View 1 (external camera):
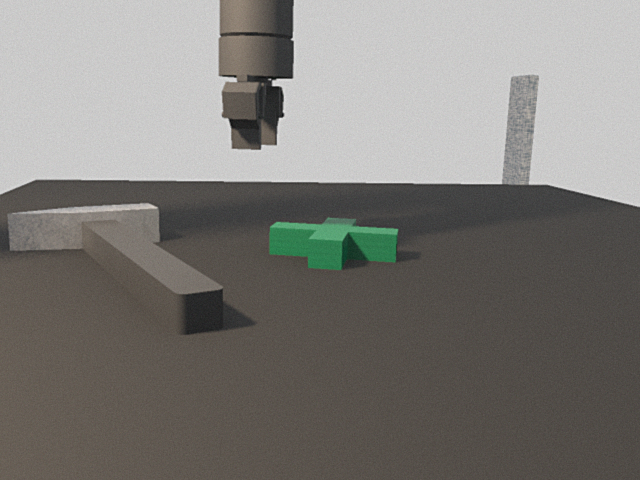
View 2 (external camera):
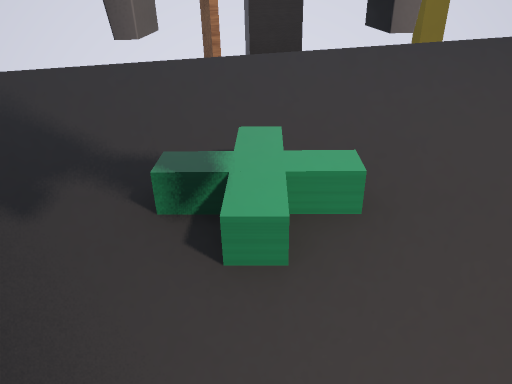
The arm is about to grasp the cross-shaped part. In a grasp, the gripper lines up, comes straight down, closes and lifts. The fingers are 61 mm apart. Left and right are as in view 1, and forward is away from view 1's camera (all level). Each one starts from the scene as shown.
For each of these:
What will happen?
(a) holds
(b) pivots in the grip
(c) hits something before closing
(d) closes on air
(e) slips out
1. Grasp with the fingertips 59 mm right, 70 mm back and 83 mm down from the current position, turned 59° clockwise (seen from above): e
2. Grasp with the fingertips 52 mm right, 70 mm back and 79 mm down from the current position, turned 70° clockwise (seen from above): e
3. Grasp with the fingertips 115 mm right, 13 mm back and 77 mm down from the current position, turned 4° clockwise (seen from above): a
